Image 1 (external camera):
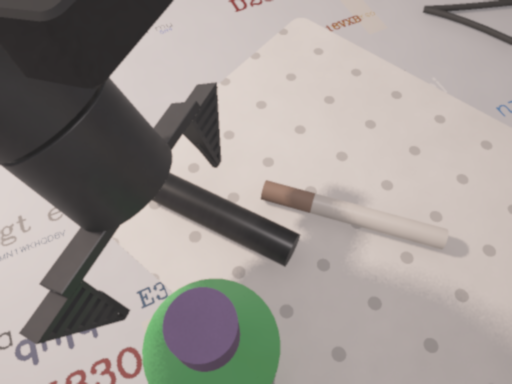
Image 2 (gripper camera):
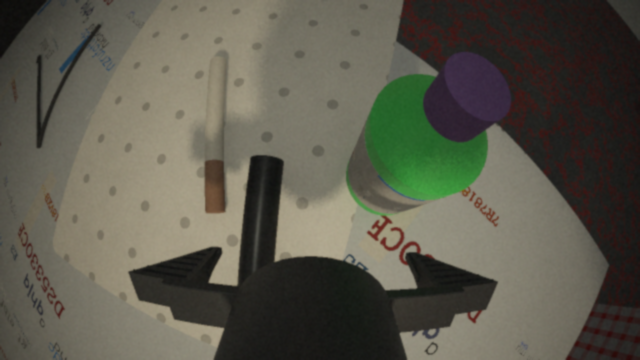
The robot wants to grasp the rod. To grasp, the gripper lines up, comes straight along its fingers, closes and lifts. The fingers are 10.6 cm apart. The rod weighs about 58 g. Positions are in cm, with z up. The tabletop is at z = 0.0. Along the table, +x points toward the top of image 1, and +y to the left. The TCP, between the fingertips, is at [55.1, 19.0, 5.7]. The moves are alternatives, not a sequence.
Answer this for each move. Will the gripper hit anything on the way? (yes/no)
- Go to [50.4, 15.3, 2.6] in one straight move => yes
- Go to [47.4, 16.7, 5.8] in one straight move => yes
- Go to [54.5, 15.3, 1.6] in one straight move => yes
